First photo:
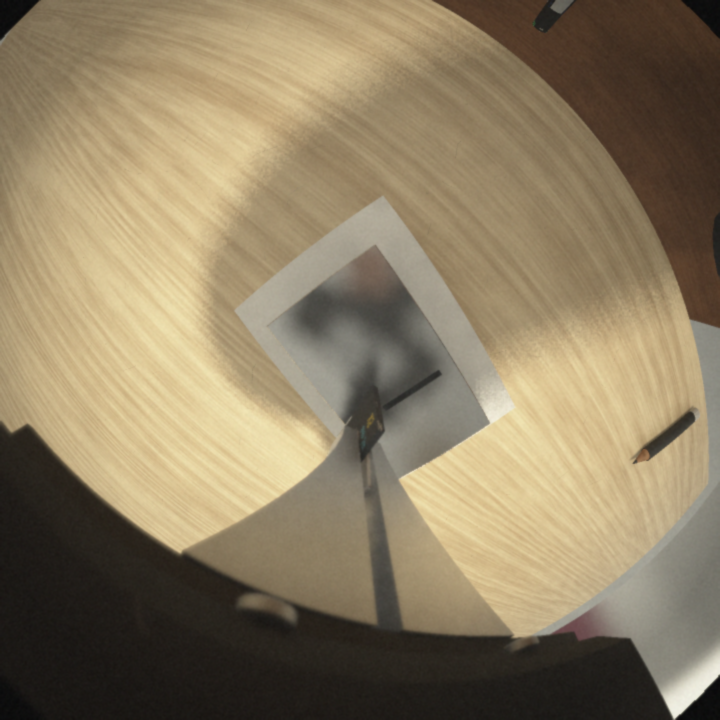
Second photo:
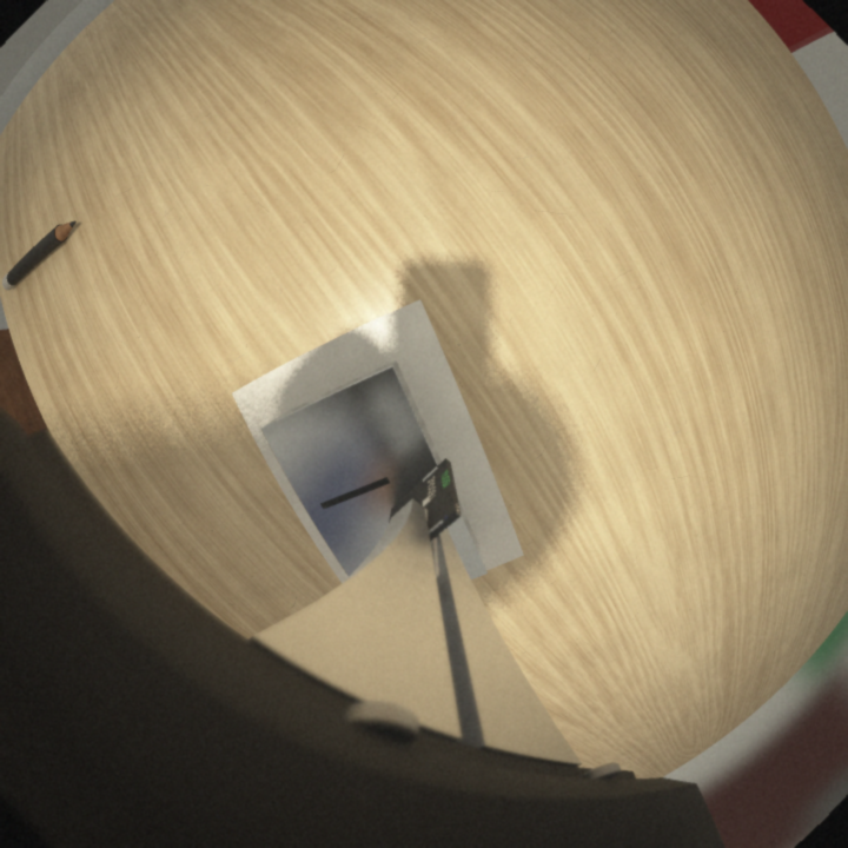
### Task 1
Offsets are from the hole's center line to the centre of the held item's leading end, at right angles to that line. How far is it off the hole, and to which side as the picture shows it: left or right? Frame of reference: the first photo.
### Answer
20.4 mm to the left
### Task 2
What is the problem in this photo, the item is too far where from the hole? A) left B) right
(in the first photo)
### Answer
A
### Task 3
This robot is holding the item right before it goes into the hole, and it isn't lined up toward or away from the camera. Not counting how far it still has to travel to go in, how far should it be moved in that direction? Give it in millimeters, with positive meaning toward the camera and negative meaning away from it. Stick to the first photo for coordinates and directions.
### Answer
+5.2 mm
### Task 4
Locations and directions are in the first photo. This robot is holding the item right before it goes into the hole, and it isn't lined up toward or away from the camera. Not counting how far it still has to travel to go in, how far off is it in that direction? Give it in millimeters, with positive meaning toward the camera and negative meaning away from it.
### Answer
-5.2 mm
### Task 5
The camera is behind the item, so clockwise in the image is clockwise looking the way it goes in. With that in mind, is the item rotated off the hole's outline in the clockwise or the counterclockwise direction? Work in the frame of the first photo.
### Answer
It's rotated off in the counterclockwise direction.
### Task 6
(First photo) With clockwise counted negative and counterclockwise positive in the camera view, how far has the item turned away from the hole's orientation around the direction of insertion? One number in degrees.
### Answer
+22°
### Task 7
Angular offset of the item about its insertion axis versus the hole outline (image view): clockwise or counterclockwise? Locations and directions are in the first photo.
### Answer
counterclockwise
